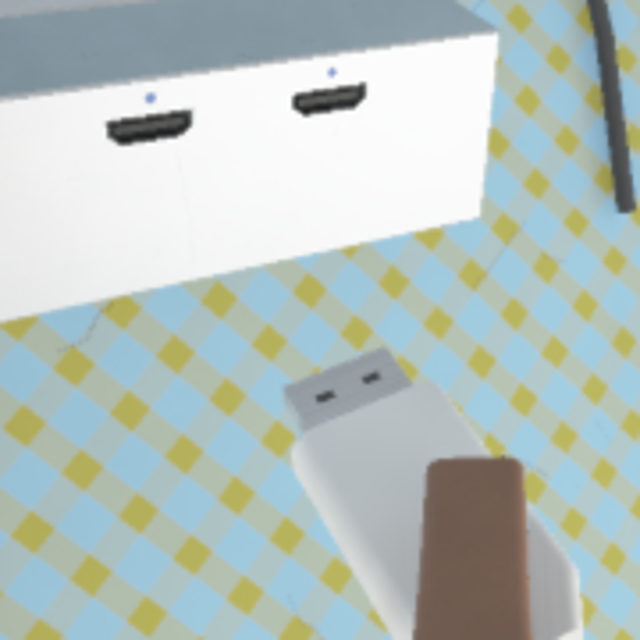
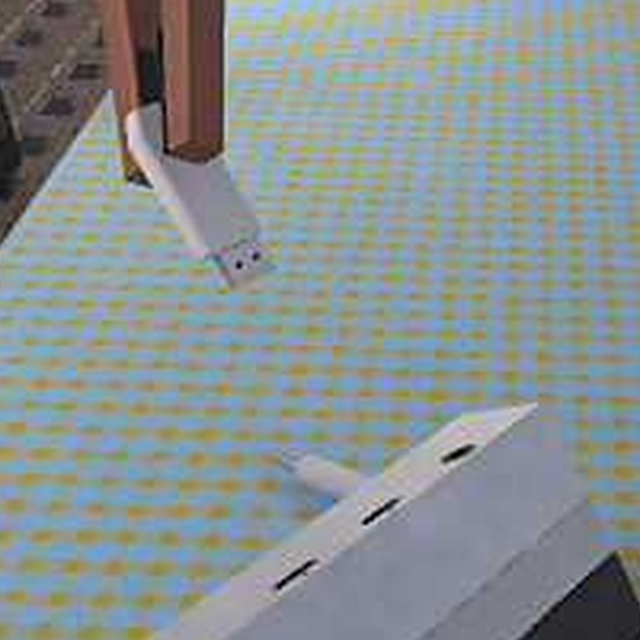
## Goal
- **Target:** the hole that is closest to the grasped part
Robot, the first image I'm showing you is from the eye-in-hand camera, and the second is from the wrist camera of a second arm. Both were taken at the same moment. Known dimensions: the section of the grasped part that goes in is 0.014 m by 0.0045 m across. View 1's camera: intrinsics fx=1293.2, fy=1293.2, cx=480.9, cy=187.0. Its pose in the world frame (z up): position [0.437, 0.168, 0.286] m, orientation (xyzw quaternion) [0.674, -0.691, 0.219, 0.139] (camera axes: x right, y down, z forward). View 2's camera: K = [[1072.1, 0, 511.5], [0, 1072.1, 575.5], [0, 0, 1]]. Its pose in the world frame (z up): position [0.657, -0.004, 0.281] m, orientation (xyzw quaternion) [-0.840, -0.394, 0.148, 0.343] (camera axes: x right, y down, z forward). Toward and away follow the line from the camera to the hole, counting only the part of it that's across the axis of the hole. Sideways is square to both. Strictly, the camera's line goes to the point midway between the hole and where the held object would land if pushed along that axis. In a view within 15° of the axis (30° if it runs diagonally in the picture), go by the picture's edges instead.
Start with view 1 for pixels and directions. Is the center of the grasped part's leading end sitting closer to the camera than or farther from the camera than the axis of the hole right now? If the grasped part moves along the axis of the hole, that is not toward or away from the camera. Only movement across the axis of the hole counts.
Farther
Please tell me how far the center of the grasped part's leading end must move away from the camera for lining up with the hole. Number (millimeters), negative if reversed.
-3.3
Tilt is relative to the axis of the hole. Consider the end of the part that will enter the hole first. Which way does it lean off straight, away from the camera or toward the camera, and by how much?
Toward the camera, 6°
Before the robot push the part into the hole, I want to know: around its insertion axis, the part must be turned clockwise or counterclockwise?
Clockwise
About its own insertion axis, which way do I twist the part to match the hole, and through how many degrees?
Clockwise, through 9 degrees.
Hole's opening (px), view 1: (150, 128)
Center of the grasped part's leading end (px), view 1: (334, 377)
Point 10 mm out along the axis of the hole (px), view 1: (172, 153)
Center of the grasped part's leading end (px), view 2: (252, 279)
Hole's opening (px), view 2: (381, 510)
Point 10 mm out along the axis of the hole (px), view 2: (364, 478)
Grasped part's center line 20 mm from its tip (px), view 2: (208, 206)
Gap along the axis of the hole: 68.1 mm
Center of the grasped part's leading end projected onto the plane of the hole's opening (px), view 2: (373, 510)
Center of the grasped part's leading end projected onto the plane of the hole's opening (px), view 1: (150, 150)
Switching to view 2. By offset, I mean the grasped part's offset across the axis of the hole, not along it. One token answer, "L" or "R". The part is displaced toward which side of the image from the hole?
L
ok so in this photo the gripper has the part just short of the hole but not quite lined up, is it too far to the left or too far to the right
too far to the left
